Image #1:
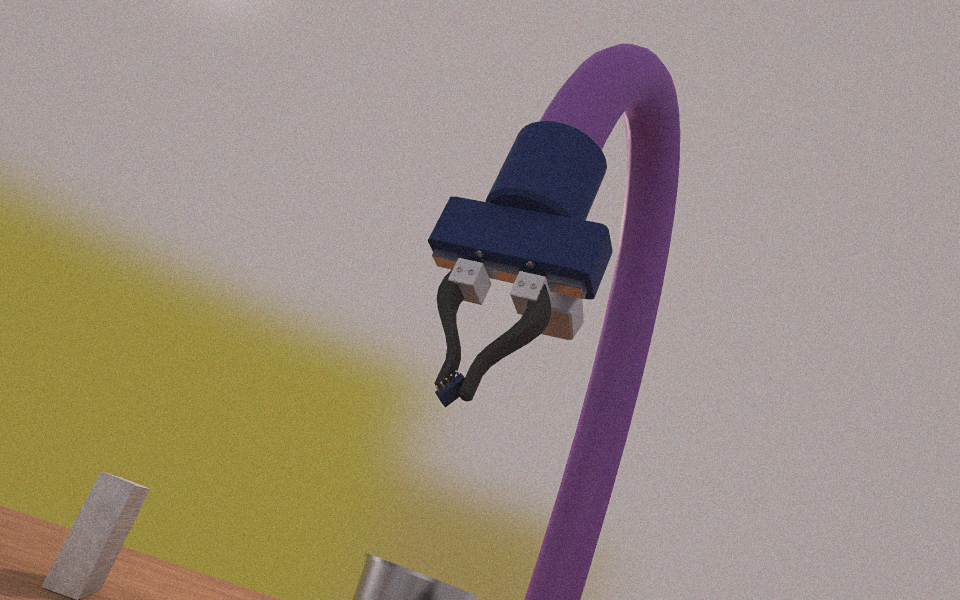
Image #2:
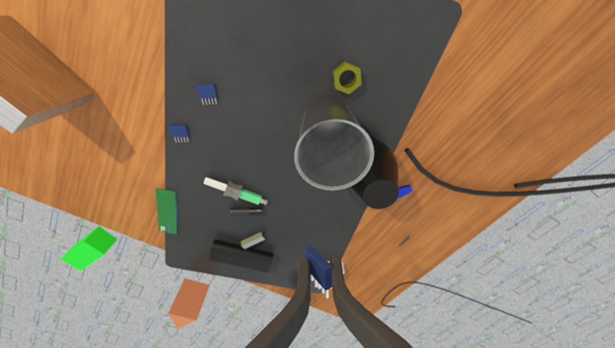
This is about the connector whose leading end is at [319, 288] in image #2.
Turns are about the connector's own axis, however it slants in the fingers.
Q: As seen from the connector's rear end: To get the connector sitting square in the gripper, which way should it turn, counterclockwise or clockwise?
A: Clockwise

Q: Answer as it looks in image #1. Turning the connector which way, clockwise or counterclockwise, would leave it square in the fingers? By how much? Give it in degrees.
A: Counterclockwise, 31.7°

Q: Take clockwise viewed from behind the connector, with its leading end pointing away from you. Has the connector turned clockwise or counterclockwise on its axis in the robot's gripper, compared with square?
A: Counterclockwise

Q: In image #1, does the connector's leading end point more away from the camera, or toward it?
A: Toward

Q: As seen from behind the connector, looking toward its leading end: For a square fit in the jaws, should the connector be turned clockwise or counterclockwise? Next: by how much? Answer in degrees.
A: Clockwise, 31.7°
